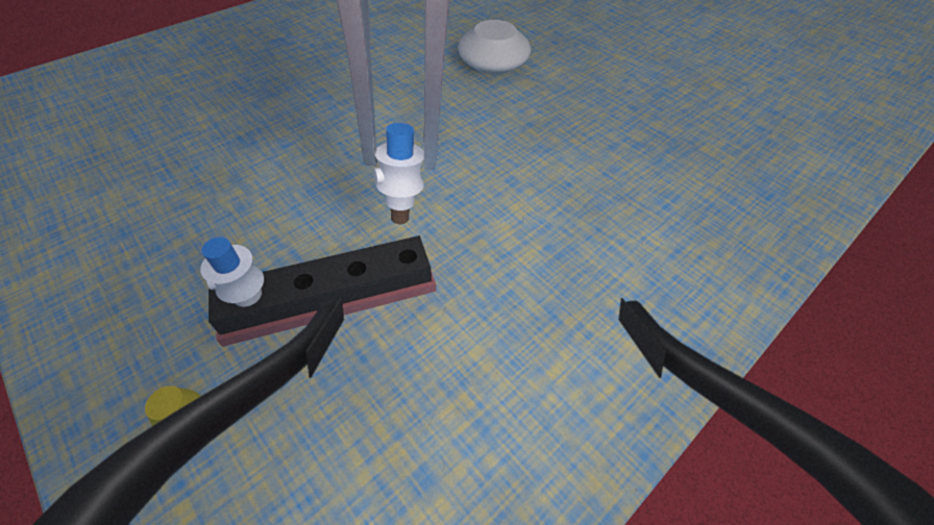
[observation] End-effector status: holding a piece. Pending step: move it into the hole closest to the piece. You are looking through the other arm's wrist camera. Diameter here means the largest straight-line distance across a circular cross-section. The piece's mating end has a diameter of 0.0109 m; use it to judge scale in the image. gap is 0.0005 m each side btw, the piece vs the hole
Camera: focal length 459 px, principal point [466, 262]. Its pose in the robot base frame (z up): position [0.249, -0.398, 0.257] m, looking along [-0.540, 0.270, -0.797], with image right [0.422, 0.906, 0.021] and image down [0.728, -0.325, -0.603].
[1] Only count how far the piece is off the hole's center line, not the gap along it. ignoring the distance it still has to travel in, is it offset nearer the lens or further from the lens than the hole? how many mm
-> further from the lens, 5.3 mm
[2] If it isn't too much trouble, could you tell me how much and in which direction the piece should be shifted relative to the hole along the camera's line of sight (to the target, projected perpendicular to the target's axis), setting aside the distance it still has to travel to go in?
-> 5.3 mm toward the camera
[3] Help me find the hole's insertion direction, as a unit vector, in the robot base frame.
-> [0.00, 0.00, -1.00]
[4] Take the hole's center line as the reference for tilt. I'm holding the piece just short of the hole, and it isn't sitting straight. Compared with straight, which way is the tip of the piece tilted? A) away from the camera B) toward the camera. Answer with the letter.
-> B
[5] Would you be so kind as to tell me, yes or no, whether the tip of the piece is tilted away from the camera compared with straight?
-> No
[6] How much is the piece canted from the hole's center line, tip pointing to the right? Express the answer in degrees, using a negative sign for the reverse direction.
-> -6.4
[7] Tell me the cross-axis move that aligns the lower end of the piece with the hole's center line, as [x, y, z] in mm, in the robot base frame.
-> [5.6, 0.3, 0.0]
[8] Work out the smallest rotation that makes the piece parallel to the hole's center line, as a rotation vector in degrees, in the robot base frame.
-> [9, 8, 0]
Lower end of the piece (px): [400, 219]
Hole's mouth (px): [407, 256]
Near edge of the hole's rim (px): [408, 263]
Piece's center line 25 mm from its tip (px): [400, 183]
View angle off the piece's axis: 53.0°
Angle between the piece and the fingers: 4.6°
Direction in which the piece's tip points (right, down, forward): [-0.10, 0.74, 0.67]
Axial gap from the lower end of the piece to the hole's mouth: 29.9 mm
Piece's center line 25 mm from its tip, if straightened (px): [395, 188]
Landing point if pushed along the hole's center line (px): [404, 250]
